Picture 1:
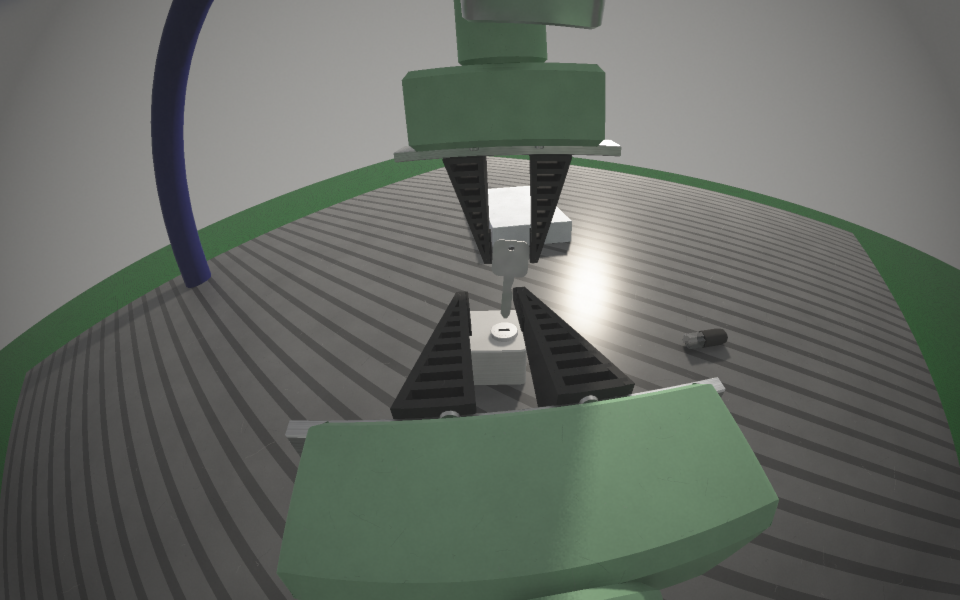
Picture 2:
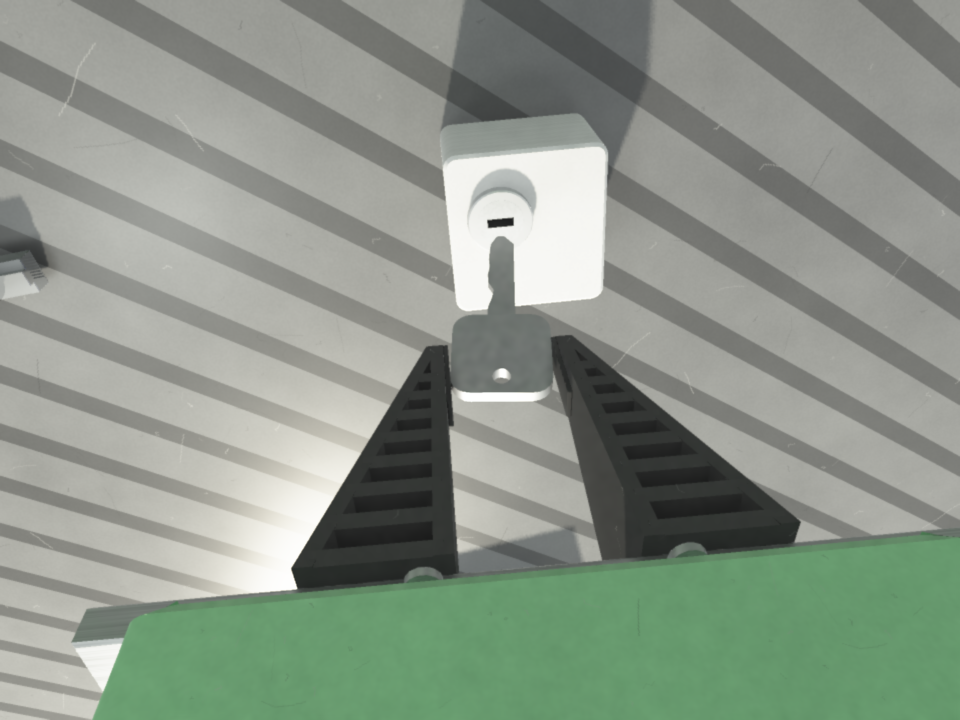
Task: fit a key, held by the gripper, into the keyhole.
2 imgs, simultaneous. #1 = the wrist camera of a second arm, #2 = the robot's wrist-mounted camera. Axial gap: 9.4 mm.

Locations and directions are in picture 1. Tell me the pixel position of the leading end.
[505, 318]
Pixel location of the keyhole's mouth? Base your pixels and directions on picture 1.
[504, 330]
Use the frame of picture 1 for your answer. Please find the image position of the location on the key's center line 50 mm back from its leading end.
[511, 241]
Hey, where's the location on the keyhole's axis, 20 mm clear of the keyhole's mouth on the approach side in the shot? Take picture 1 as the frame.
[503, 304]
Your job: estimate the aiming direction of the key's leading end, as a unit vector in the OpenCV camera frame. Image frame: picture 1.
[-0.07, 0.96, 0.26]
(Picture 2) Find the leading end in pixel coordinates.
[500, 239]
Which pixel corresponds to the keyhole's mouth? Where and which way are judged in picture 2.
[500, 222]
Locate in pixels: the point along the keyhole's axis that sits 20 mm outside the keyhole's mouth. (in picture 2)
[508, 254]
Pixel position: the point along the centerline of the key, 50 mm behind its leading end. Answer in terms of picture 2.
[501, 393]
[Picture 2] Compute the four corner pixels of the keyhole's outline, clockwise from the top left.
[486, 219], [513, 217], [514, 225], [487, 228]
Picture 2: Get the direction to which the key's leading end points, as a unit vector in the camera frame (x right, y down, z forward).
[0.01, -0.79, 0.61]
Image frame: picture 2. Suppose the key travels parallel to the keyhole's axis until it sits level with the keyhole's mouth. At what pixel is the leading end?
[497, 225]
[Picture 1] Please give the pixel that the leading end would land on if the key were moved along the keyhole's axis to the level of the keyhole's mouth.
[505, 329]
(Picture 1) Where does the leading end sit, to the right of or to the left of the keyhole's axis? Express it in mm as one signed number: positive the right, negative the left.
+1.0
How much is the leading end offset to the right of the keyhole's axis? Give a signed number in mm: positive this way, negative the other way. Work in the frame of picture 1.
+1.0
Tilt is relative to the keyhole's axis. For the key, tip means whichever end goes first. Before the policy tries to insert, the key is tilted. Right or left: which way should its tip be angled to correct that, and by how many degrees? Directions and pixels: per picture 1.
Right, 7 degrees
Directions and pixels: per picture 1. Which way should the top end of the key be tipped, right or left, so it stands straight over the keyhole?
It should be tipped left.
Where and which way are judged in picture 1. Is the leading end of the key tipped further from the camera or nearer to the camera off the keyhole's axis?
Nearer
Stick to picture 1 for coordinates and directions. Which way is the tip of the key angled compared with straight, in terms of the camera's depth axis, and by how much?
Toward the camera, 17°
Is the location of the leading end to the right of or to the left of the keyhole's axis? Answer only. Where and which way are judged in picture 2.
Left
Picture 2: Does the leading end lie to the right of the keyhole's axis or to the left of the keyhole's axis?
Left
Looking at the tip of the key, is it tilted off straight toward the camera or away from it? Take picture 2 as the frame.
Toward
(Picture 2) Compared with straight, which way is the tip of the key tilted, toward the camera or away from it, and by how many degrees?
Toward the camera, 16°
